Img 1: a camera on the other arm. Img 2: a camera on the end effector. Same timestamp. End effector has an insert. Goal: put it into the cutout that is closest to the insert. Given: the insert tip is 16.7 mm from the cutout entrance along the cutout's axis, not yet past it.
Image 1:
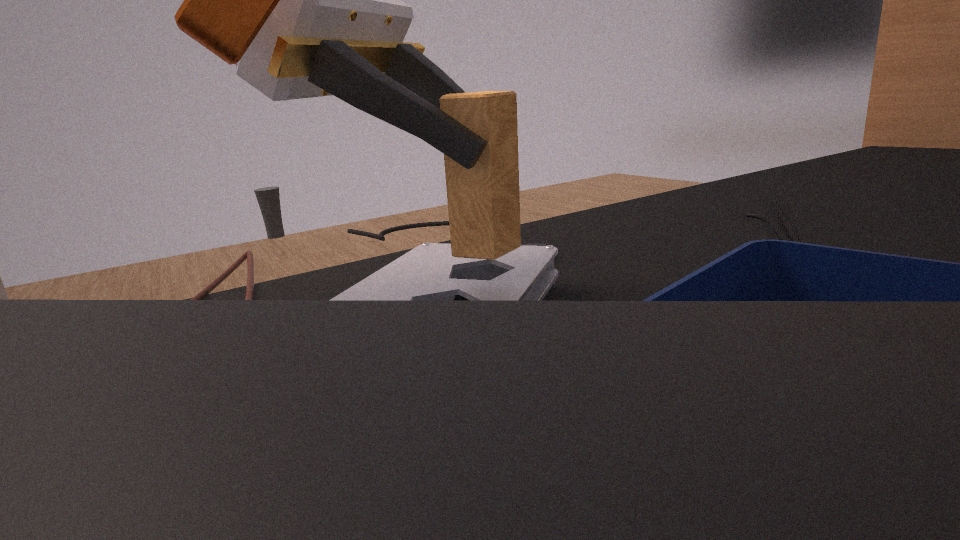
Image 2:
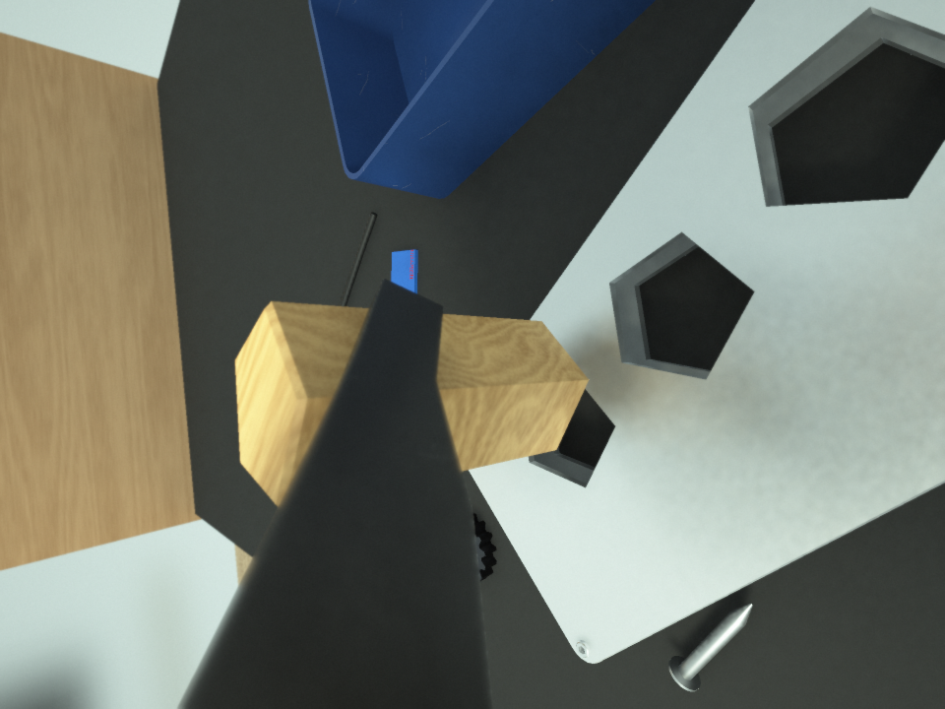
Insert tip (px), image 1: [483, 249]
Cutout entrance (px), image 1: [479, 269]
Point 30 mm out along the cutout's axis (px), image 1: [475, 219]
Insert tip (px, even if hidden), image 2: [535, 386]
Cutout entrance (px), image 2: [561, 428]
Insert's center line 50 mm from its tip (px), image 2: [397, 396]
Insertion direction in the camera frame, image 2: [0.74, -0.06, 0.67]
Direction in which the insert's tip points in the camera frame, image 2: [0.75, -0.01, 0.67]
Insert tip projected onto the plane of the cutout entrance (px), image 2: [568, 381]
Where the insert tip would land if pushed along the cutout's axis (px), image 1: [486, 278]

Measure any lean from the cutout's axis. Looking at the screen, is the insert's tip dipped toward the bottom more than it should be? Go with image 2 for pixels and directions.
Yes

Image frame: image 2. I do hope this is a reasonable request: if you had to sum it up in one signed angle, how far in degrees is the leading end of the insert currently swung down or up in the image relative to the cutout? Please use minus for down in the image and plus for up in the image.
-3°

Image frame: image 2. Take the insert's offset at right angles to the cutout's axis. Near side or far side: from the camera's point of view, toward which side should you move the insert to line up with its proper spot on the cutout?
Far side

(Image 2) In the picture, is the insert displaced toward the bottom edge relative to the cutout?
No

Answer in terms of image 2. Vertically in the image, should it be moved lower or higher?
Lower
